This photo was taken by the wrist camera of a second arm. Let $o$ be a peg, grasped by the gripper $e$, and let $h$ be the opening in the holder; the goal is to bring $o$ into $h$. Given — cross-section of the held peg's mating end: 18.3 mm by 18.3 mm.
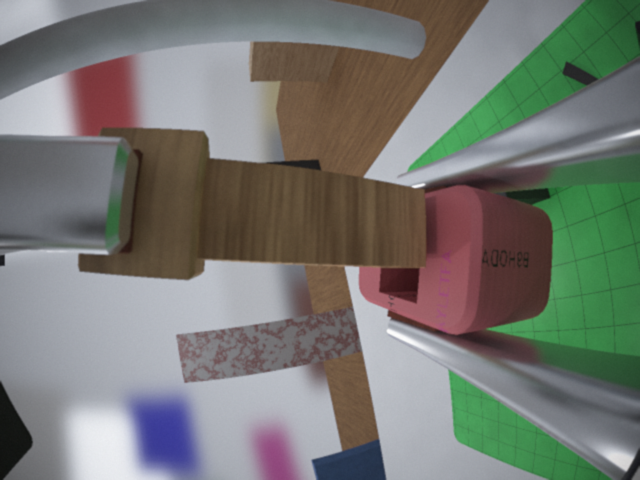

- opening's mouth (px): (398, 261)
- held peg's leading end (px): (405, 232)
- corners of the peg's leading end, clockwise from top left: (388, 207), (424, 194), (426, 263), (387, 264)
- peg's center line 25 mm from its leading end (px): (314, 223)
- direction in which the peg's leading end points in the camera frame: [0.95, 0.06, 0.31]
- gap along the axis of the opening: 0.34 cm
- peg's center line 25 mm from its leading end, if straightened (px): (312, 223)
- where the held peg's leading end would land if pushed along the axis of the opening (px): (415, 233)
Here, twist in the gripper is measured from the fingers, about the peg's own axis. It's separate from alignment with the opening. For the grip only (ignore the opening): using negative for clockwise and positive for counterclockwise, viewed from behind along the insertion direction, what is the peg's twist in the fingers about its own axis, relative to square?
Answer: 4°
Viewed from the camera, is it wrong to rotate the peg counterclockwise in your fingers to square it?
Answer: Yes
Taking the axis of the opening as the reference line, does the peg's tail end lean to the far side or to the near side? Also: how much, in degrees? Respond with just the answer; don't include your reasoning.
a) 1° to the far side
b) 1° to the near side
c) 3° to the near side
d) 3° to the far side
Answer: c
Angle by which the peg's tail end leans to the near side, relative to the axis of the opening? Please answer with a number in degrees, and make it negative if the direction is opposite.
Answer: +3
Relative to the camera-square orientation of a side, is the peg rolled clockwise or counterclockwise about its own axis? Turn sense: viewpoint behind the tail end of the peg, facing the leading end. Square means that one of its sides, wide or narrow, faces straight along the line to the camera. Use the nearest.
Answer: counterclockwise
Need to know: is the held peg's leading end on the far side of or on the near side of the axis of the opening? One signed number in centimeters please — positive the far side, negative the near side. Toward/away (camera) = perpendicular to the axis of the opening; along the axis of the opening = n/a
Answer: -0.76
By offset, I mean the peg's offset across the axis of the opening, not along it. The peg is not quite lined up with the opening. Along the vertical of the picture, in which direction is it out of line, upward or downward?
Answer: Upward
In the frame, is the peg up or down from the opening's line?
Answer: It's up from the line in the frame.
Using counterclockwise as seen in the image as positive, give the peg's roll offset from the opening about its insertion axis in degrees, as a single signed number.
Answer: 4
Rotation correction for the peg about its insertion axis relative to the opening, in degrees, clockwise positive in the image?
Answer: +4
